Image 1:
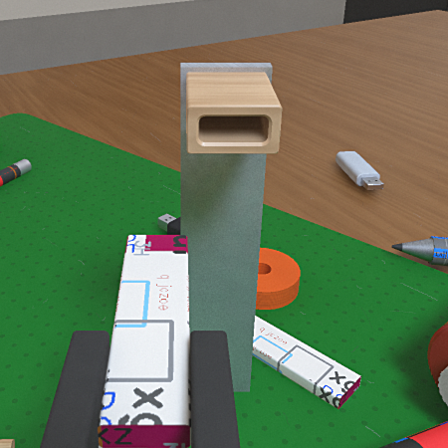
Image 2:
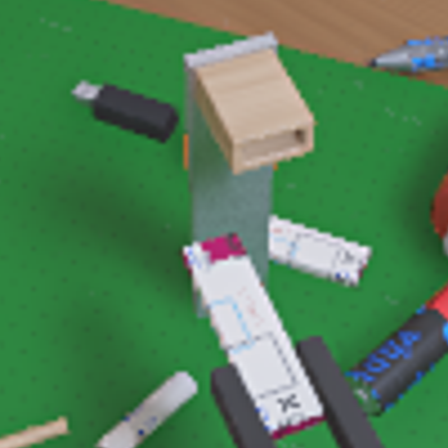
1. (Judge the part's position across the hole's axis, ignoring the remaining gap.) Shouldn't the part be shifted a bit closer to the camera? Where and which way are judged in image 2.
Yes
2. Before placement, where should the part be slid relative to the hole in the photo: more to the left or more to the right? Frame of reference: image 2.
It should be slid more to the right.
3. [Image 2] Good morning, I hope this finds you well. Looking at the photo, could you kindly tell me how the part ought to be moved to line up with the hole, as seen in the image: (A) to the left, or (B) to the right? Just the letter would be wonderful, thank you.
B
